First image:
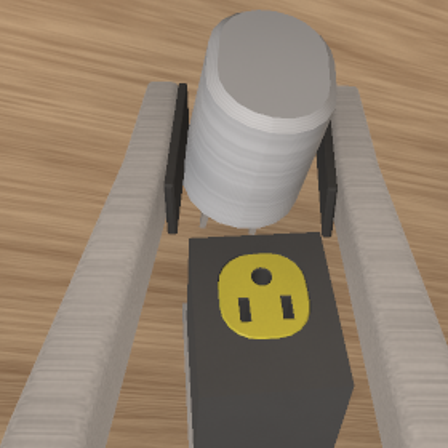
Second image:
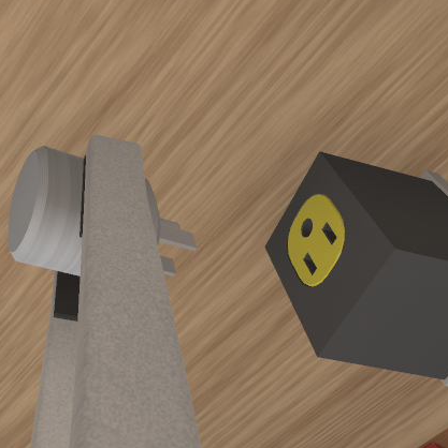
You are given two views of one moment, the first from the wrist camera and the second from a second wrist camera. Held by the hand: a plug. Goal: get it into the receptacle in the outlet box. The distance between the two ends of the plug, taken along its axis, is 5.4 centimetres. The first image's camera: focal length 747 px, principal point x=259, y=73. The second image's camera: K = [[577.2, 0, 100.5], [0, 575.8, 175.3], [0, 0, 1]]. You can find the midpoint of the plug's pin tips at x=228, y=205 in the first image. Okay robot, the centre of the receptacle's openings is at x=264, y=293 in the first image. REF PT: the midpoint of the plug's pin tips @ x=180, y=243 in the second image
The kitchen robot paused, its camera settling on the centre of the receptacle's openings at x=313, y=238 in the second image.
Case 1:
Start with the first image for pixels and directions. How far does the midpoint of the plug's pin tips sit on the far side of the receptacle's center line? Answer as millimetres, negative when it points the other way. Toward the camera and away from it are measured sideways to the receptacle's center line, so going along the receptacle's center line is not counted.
-2.3

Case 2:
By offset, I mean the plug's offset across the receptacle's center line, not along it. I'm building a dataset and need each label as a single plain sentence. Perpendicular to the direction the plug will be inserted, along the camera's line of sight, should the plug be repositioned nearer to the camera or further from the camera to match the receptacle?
It should be repositioned further from the camera.

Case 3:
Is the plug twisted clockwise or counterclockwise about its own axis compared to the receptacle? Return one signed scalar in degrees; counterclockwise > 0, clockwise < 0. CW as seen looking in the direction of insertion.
-7

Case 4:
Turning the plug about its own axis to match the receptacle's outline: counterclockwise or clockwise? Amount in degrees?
7 degrees counterclockwise

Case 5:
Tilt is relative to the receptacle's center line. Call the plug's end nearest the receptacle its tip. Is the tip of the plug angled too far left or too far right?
Too far left

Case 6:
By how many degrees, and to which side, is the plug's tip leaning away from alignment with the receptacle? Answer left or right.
8 degrees, left

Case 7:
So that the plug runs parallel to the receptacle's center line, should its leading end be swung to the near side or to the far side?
near side

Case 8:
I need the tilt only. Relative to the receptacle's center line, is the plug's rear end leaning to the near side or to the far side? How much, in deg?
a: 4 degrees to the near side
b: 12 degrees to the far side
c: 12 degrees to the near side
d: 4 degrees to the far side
a

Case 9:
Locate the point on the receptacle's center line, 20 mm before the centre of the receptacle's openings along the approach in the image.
x=269, y=252

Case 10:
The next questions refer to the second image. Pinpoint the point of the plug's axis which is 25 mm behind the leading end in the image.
x=111, y=224

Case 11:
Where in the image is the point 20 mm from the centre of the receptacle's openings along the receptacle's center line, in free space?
x=258, y=226

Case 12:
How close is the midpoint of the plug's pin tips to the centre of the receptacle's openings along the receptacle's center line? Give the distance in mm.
41.4 mm

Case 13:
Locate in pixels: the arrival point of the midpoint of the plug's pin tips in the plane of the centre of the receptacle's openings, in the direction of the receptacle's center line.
x=294, y=267

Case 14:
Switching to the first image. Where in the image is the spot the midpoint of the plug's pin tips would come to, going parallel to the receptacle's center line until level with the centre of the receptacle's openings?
x=221, y=295

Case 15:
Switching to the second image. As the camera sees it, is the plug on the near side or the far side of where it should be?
the far side

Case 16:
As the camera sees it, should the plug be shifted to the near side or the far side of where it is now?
the near side
